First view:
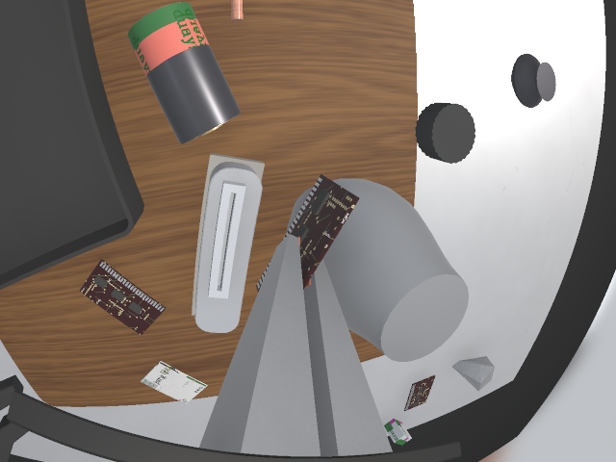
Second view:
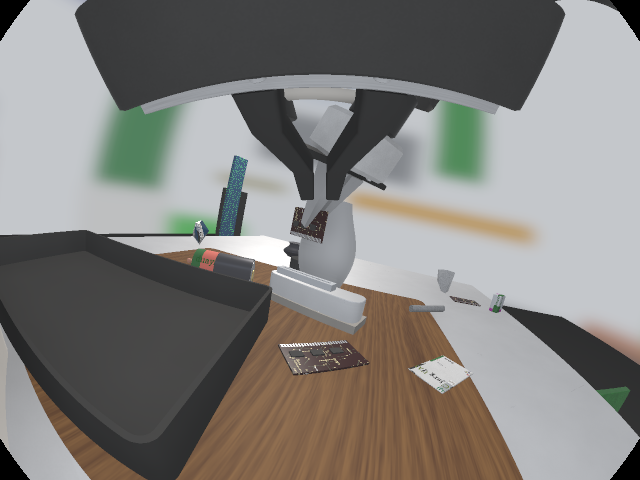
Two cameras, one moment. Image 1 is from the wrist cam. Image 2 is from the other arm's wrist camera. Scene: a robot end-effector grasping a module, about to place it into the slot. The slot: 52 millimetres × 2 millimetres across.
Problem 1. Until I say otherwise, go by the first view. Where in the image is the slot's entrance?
(225, 245)

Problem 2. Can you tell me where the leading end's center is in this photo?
(288, 233)

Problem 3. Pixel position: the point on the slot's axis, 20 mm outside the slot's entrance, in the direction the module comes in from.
(227, 265)

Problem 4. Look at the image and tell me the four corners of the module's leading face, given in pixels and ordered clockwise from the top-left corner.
(319, 175), (323, 177), (260, 285), (256, 284)

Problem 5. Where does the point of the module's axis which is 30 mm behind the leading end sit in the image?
(311, 270)

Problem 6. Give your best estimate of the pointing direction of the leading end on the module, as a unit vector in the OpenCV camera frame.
[-0.31, -0.35, 0.89]

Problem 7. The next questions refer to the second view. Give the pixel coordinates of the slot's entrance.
(305, 274)

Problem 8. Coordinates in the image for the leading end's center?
(304, 238)

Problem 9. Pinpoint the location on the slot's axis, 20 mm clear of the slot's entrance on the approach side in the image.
(309, 253)

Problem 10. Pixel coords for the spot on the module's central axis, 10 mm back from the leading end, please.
(306, 228)

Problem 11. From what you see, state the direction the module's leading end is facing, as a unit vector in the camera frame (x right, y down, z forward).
[-0.20, 0.98, 0.08]

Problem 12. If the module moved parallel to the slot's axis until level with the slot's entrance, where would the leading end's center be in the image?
(299, 266)

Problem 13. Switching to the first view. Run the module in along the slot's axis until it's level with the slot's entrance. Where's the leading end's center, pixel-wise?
(274, 209)

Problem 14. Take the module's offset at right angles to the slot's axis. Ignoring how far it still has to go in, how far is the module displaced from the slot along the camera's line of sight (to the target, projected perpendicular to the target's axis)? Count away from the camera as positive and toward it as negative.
-10 mm

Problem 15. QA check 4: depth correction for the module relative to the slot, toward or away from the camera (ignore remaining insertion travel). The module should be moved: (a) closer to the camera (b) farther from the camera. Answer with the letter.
b

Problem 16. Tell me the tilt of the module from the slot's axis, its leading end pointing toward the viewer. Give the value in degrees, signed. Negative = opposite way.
0.3

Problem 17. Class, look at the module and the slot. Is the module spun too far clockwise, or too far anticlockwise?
clockwise

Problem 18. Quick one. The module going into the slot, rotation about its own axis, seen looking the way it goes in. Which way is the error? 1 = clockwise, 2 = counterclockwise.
1

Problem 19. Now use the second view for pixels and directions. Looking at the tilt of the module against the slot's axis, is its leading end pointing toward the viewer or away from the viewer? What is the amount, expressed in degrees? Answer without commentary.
toward, 0.5 deg

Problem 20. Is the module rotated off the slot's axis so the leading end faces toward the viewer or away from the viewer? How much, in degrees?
toward, 0.5 deg
